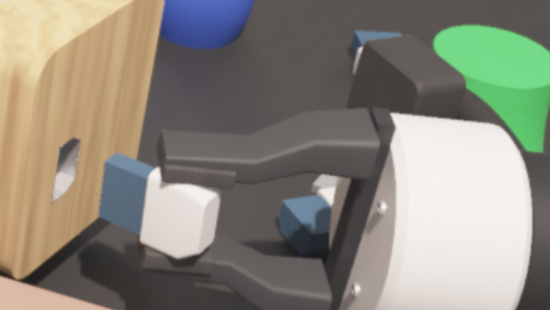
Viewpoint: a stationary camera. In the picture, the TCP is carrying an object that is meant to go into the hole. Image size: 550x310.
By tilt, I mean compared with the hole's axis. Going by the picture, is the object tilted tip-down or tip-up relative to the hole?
tip-down
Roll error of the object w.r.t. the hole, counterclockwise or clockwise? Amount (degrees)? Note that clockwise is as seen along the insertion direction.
Clockwise, 1°
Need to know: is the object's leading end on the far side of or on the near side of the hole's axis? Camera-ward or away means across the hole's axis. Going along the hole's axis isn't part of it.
Far side
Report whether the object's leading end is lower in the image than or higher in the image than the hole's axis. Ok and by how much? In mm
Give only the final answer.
Higher, 2.2 mm
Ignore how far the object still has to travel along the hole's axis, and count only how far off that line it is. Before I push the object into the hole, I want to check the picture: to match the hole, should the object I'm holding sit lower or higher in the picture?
lower
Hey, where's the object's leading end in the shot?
(111, 181)
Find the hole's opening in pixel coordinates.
(66, 167)
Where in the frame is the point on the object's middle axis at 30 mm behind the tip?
(187, 213)
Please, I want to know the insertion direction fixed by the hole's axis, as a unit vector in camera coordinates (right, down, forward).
[-0.80, -0.37, 0.48]
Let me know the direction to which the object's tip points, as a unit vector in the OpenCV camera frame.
[-0.80, -0.33, 0.51]
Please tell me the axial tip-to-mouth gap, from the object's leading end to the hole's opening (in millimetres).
15.9 mm
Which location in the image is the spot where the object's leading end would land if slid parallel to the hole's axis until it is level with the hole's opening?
(72, 163)
